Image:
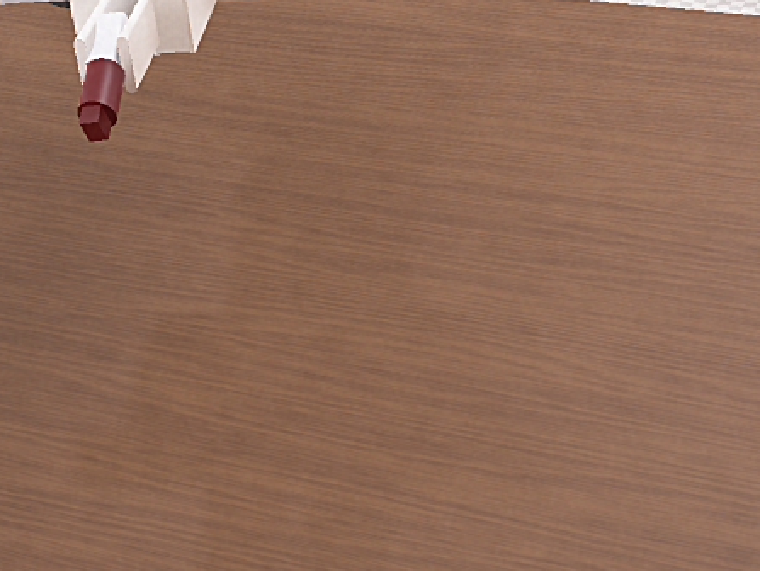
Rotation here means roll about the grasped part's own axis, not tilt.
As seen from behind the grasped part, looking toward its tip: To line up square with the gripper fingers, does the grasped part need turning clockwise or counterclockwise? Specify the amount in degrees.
Counterclockwise, 6°
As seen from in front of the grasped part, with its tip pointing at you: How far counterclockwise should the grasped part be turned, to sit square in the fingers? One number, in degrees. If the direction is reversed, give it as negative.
-6
